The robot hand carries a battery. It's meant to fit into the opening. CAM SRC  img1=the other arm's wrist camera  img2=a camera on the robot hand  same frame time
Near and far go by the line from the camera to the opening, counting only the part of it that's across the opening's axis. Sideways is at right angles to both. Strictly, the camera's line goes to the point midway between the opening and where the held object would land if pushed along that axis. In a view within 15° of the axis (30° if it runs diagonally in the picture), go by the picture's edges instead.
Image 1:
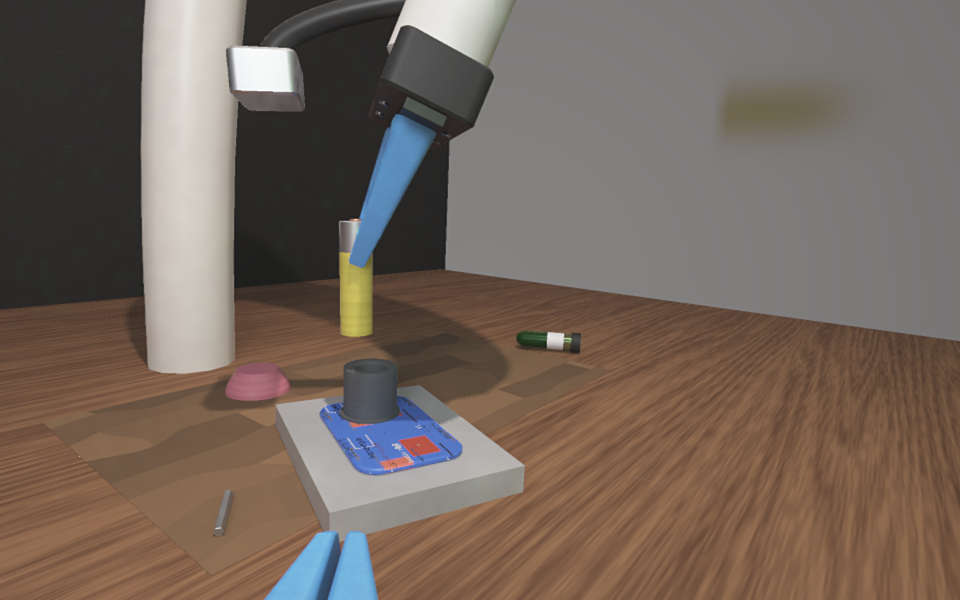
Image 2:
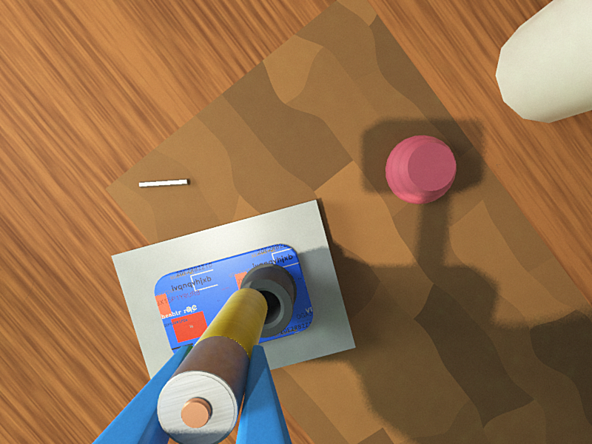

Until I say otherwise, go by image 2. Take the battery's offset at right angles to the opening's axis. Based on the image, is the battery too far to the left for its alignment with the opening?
Yes
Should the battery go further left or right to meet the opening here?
right
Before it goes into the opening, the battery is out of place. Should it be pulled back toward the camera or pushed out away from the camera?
Pushed out
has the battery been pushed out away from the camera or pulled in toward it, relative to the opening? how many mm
pulled in toward the camera, 6.4 mm
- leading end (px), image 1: [356, 333]
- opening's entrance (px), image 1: [370, 365]
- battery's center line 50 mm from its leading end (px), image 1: [355, 247]
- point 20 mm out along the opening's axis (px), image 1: [371, 333]
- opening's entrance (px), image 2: [263, 308]
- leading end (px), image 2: [247, 307]
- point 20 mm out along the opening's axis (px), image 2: [258, 324]
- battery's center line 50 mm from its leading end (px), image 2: [216, 371]
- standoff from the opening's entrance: 2.14 cm
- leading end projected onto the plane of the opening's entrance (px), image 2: [254, 292]
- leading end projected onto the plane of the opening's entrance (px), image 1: [356, 368]
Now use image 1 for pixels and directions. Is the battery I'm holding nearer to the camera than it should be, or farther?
It's nearer than it should be.
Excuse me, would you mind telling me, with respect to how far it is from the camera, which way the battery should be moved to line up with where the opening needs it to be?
Farther from the camera
